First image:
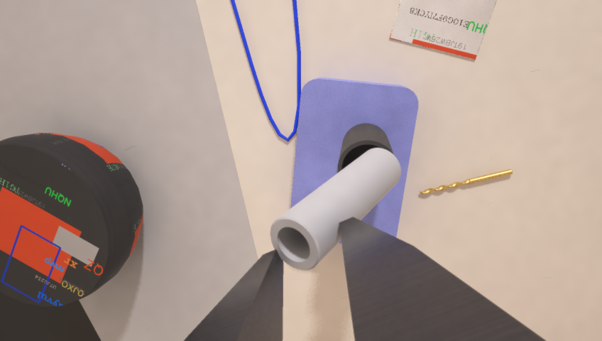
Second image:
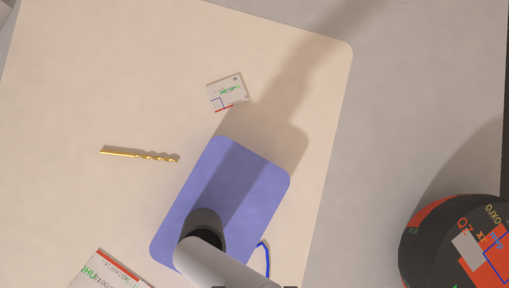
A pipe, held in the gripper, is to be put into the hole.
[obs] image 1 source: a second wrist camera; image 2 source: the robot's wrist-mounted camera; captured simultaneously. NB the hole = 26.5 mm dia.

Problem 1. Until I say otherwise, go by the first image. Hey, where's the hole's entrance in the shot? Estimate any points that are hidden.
(367, 169)

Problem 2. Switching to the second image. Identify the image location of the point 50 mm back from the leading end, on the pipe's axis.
(234, 285)

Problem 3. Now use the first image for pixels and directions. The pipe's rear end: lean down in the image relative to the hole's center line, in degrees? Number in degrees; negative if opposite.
9

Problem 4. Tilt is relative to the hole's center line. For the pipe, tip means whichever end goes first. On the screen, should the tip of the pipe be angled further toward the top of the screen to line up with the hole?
No

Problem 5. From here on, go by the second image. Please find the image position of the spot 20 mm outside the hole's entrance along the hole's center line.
(200, 260)

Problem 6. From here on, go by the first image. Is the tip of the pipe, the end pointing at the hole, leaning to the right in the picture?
Yes

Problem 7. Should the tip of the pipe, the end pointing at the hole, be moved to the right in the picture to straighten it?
No

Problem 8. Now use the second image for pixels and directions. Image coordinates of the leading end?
(189, 254)

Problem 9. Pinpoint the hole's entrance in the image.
(201, 249)

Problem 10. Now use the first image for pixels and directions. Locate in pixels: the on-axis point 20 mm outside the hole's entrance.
(367, 180)

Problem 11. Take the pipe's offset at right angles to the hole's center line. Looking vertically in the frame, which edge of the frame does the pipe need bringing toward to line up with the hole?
The bottom edge

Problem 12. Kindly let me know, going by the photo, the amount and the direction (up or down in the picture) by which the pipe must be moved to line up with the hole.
Down, 2.9 mm

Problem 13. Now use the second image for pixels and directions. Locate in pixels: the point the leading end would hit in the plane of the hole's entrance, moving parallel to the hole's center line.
(190, 250)

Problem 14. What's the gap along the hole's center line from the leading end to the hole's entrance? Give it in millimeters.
8.6 mm

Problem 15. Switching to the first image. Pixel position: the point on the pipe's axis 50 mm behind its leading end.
(329, 212)

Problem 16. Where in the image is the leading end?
(380, 168)

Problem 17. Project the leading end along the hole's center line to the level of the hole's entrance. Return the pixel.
(379, 164)
